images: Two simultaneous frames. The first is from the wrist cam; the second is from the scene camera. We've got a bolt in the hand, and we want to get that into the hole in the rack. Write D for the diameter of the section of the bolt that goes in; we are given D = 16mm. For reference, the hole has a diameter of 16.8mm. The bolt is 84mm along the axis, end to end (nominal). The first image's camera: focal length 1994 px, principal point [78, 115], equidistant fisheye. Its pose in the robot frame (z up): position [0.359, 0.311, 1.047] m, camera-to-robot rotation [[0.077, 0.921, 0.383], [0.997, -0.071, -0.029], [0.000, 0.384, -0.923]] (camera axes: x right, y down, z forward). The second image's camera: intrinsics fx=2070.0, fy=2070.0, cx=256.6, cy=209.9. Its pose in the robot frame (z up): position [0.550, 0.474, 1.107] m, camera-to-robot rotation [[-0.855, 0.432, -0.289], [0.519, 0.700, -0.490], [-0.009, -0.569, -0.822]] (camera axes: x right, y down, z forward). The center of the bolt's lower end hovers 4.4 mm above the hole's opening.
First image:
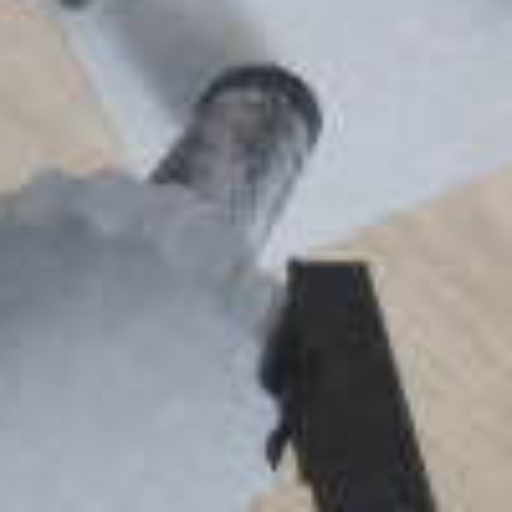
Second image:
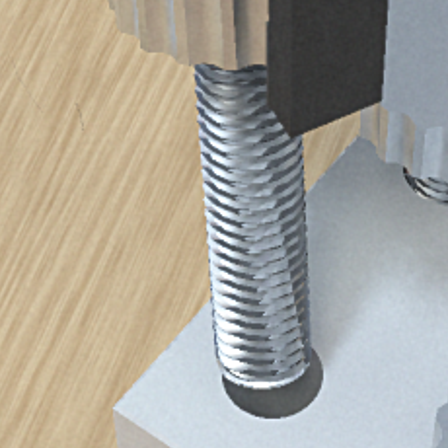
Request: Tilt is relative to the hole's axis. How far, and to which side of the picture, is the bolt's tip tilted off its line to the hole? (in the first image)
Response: 14° to the right
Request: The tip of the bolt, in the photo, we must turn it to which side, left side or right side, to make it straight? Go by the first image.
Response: left
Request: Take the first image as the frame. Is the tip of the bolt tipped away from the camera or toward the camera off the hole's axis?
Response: Away
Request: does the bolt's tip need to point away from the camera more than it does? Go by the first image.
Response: no
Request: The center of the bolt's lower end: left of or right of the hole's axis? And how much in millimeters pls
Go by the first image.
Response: Left, 1 mm
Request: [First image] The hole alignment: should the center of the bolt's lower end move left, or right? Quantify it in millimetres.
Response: Right, 1 mm
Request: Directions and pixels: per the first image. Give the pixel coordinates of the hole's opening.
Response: [257, 123]
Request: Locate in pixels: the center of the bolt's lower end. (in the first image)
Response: [252, 144]
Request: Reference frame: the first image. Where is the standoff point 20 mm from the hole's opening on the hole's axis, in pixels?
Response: [271, 188]
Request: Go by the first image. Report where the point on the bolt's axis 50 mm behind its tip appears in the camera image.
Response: [158, 282]
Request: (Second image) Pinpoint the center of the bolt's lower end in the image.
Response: [263, 358]
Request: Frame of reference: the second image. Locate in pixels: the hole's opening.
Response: [272, 374]
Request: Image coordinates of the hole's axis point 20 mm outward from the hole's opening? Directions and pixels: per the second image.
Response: [272, 310]
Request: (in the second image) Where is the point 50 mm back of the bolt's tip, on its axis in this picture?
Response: [249, 109]
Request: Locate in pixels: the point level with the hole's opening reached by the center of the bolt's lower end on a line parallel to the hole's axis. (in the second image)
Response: [263, 371]
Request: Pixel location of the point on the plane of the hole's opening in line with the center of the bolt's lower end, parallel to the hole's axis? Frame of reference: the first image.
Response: [249, 131]
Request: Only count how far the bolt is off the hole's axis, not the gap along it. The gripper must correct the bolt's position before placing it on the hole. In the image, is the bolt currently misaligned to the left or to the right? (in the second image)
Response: To the left
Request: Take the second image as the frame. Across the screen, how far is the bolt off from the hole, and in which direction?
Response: 1 mm to the left
